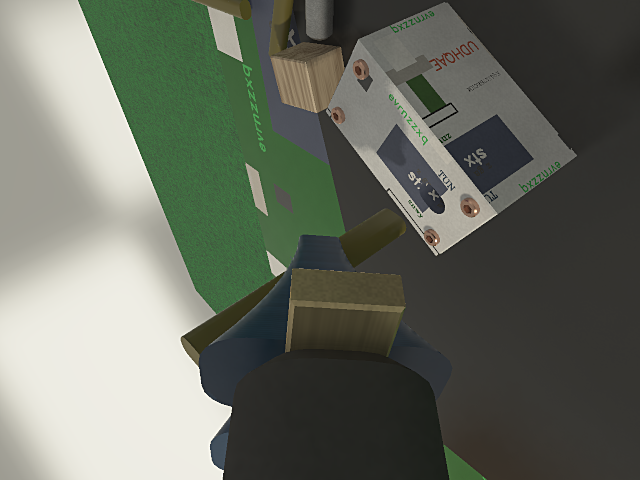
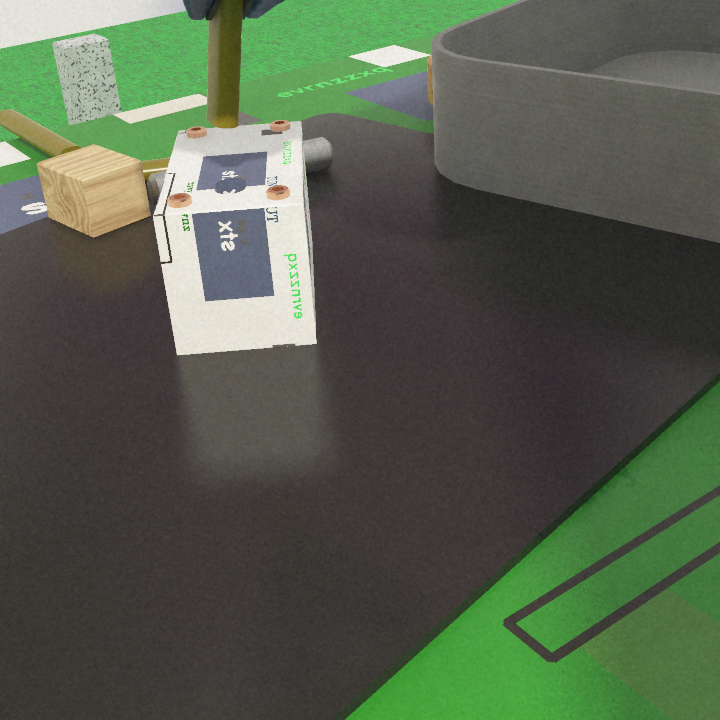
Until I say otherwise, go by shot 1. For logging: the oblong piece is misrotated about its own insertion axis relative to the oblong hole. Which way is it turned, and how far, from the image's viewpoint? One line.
counterclockwise 24 degrees

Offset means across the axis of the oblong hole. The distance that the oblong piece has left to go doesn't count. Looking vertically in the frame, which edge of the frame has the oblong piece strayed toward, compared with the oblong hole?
The top edge

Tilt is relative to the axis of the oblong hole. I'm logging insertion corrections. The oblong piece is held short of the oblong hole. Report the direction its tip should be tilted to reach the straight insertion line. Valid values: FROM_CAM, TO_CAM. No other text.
TO_CAM

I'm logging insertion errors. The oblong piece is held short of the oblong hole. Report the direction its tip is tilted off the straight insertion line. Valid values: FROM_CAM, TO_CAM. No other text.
FROM_CAM
